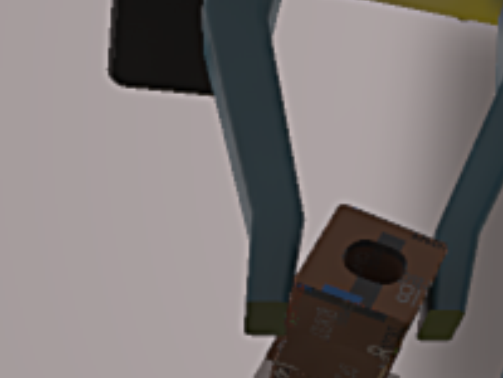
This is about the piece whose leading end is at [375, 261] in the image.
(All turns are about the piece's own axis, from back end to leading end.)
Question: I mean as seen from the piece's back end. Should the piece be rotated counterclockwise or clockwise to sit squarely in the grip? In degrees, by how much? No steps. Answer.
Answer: 19° clockwise
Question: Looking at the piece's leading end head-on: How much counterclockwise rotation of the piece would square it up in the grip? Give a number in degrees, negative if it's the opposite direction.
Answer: 19
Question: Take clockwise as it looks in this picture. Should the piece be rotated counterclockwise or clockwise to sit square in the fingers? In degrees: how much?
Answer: 19° counterclockwise
